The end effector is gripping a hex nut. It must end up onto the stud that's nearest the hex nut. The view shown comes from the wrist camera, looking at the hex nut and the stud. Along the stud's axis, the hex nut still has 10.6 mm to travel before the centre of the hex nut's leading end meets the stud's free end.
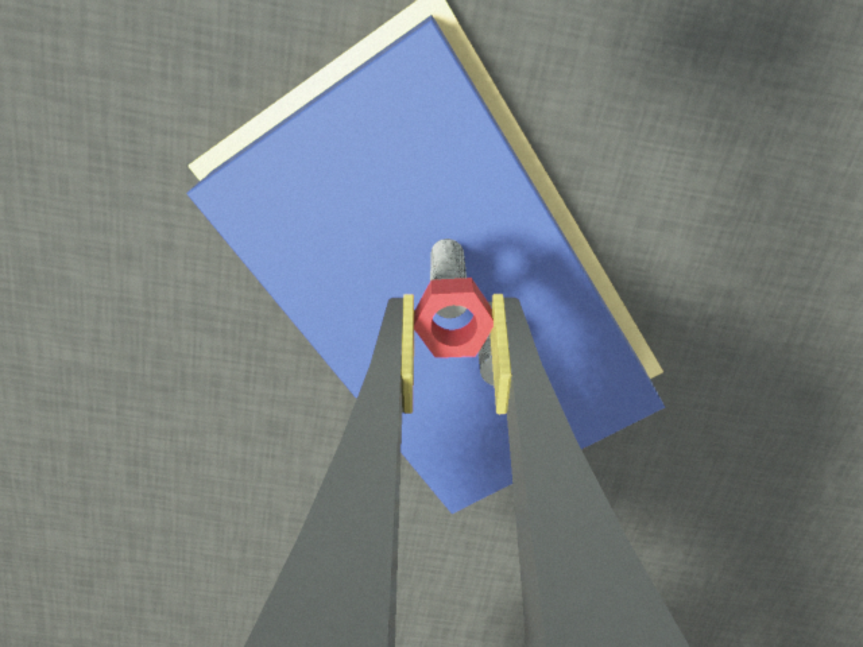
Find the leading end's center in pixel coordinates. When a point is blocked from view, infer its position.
(452, 309)

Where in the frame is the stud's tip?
(449, 302)

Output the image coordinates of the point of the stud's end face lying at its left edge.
(431, 303)

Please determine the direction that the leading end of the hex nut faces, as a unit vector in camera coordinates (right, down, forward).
[-0.01, -0.45, 0.89]

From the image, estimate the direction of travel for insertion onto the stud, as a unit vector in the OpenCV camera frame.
[0.00, -0.45, 0.89]

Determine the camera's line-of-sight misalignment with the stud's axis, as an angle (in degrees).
25°

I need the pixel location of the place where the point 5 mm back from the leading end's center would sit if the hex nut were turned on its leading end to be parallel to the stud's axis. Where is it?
(453, 321)

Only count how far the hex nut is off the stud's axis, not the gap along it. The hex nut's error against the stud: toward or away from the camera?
Toward

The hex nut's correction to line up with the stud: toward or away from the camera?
Away
